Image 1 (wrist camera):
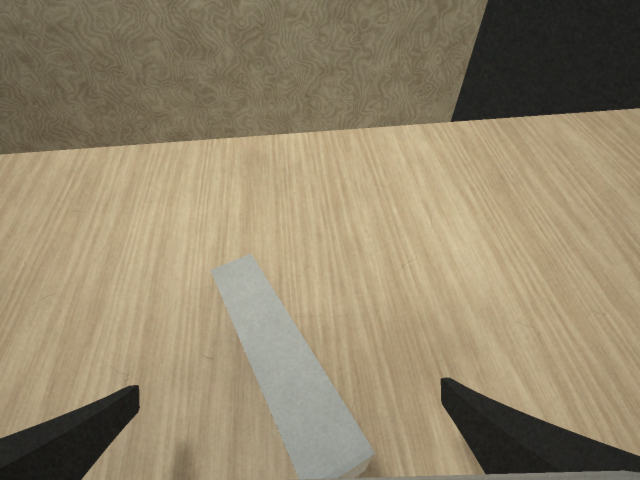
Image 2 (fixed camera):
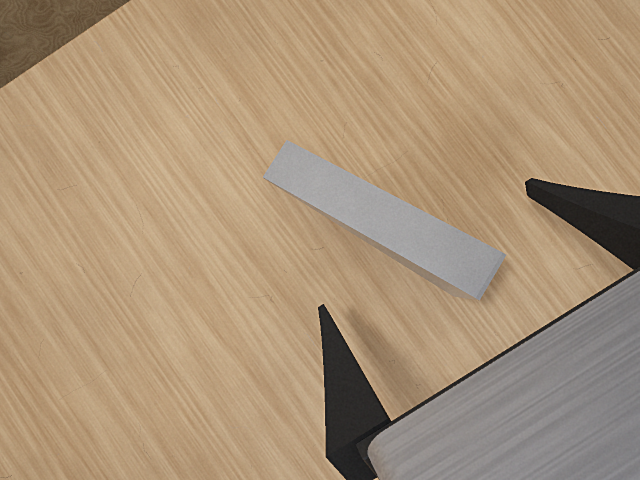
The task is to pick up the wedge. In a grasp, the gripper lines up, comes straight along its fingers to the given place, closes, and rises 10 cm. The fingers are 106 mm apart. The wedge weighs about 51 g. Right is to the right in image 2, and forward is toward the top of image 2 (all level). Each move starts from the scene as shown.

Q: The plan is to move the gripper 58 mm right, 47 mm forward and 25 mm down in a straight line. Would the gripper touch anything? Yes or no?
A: Yes

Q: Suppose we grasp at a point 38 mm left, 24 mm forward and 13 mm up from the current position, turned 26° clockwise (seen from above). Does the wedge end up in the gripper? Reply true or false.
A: false

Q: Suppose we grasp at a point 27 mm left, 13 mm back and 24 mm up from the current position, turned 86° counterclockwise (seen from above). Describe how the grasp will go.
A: The fingers miss it, and close on air.

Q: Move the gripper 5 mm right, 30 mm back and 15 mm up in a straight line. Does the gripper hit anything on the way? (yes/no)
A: no

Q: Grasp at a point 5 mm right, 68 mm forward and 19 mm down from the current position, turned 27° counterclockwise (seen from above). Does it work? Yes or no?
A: No

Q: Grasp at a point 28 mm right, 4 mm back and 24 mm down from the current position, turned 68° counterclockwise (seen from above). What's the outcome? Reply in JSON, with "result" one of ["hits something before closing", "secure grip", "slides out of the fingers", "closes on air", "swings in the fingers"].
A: {"result": "slides out of the fingers"}

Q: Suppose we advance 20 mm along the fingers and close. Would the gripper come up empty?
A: No

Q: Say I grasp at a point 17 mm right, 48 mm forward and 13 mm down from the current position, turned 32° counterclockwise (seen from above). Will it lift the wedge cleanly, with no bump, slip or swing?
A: No
